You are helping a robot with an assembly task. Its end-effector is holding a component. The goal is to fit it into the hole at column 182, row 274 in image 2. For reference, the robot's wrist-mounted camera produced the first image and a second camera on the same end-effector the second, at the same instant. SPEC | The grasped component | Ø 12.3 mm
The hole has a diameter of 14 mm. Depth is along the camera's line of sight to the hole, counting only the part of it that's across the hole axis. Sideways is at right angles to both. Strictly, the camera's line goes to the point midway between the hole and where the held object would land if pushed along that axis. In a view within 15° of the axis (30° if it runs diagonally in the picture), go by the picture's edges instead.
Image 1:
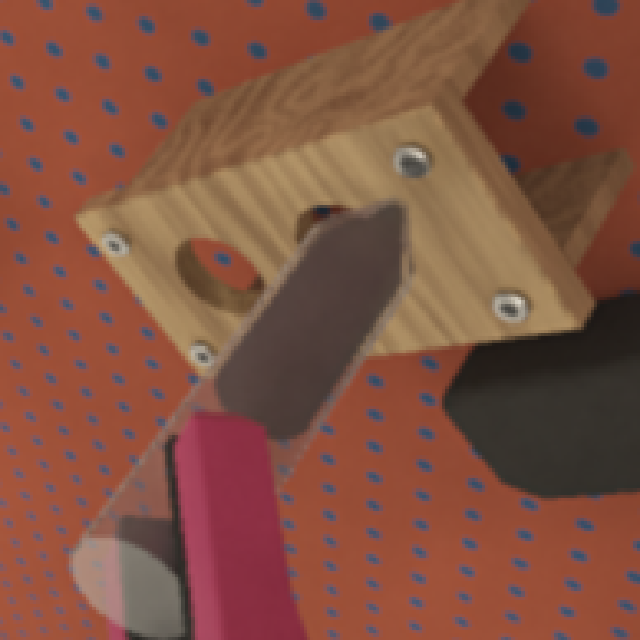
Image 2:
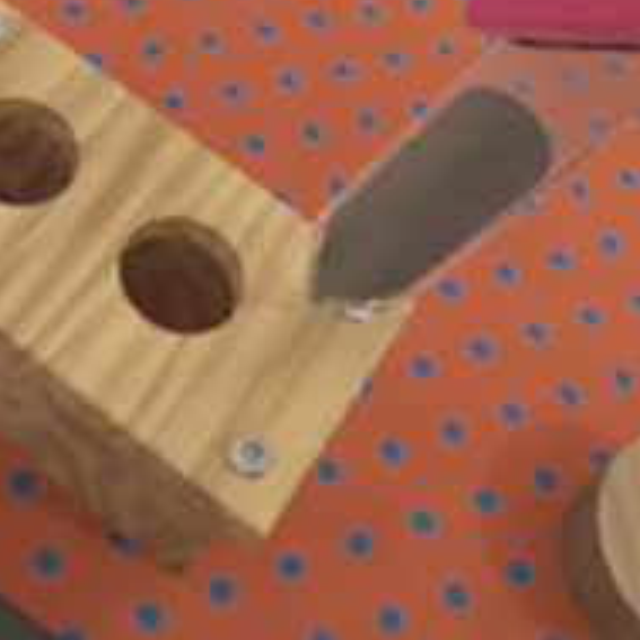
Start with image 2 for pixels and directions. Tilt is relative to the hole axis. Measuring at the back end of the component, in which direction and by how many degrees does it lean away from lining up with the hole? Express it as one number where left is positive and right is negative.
-8.6°
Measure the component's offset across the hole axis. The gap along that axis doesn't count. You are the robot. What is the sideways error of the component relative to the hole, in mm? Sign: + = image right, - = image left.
+13.3 mm
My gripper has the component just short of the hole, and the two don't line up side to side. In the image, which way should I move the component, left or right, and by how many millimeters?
Left, 13.3 mm
